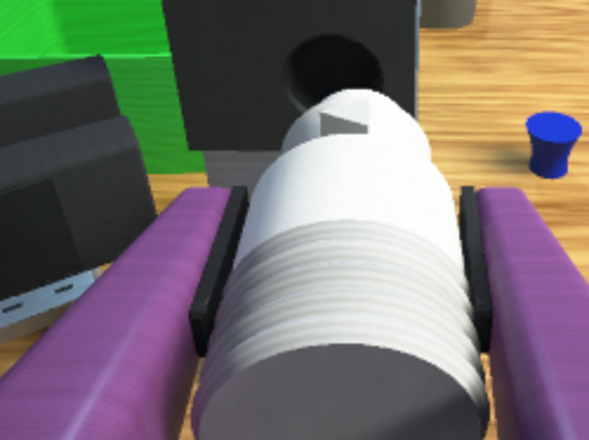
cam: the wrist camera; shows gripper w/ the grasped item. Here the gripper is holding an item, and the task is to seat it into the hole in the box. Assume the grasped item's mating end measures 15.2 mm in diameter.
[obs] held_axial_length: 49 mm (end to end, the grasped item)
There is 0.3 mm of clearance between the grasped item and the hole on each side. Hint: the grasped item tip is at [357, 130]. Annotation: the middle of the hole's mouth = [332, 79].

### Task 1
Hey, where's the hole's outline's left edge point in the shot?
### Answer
[286, 73]

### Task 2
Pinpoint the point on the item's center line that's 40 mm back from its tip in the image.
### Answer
[346, 349]

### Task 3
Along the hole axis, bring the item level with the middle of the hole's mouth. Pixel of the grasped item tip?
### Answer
[363, 80]

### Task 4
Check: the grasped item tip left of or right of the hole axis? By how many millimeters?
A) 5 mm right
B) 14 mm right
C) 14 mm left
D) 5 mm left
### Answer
A

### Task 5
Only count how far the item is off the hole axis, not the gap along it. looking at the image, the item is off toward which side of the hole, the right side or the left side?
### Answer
the right side

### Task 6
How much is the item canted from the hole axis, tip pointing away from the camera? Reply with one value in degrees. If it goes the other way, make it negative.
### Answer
1

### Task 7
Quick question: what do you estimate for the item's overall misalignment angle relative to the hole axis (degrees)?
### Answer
2°
